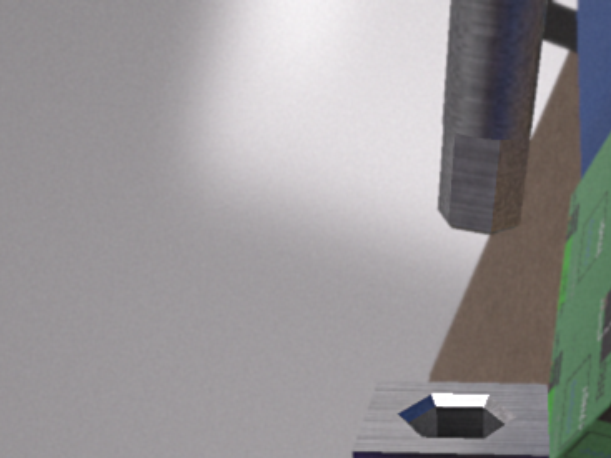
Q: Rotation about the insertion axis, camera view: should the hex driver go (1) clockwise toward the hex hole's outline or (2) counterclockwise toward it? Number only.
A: 2
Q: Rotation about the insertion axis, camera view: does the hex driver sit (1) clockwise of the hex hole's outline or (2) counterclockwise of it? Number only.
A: 1
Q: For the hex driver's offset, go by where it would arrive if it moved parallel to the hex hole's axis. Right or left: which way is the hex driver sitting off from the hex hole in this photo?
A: right
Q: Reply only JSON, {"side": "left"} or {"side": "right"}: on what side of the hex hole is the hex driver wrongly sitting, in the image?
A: {"side": "right"}
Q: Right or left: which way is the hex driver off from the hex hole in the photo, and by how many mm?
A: Right, 2.4 mm
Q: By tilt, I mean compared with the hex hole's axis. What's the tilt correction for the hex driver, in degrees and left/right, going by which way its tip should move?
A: 5° right
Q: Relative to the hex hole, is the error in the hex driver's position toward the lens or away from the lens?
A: Away from the lens
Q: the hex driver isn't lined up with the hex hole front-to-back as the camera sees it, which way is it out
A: back, away from the camera
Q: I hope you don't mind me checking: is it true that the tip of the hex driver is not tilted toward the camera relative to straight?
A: Yes
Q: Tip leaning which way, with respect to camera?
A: Away from the camera.
